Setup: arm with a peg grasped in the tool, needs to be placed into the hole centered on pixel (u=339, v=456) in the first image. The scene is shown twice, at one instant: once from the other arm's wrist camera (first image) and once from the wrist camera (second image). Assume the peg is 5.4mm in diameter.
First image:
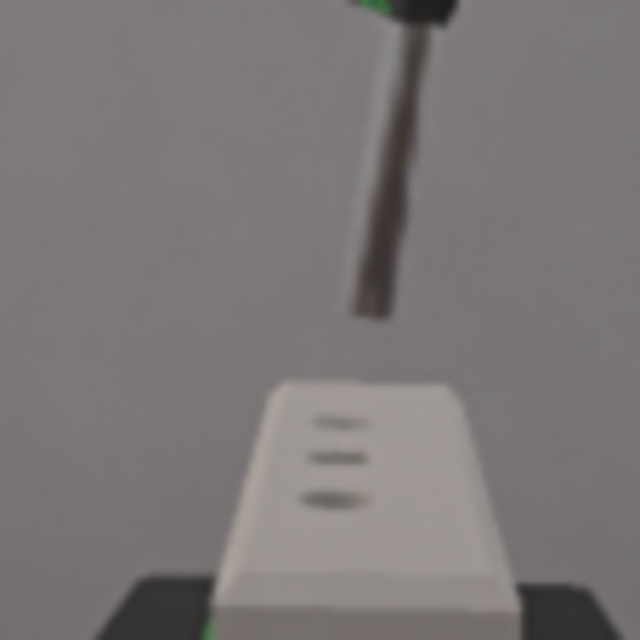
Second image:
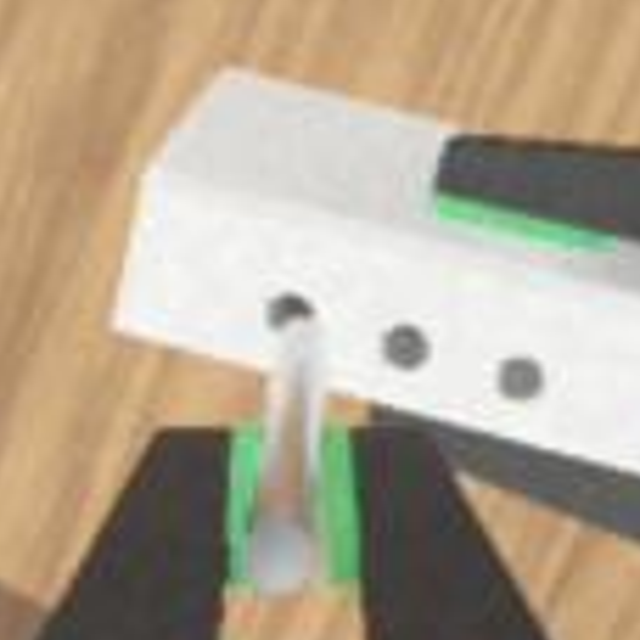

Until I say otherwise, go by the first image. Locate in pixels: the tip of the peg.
[366, 312]
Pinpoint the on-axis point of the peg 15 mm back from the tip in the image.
[392, 153]
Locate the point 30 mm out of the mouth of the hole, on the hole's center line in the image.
[346, 110]
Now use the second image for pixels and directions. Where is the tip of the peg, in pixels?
[302, 341]
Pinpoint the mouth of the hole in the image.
[404, 348]
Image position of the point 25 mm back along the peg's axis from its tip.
[293, 414]
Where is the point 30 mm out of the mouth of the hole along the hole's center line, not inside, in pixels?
[387, 467]
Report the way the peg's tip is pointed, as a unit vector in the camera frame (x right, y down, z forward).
[0.06, -0.13, 0.99]
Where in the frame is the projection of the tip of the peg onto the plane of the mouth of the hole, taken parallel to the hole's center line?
[313, 305]
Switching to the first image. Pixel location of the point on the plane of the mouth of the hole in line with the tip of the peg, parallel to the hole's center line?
[364, 427]
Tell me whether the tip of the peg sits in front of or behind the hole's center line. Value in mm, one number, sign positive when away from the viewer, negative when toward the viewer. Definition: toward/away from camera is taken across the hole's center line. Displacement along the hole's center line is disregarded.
11.2
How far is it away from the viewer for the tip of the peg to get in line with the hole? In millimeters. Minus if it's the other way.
-11.2
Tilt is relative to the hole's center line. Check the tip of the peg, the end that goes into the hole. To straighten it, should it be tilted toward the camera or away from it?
Toward the camera
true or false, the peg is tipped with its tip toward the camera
false
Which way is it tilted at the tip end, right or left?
left
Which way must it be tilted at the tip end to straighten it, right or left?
right
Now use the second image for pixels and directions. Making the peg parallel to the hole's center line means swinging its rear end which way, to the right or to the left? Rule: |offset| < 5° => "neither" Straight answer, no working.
neither
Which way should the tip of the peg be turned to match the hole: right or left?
Right
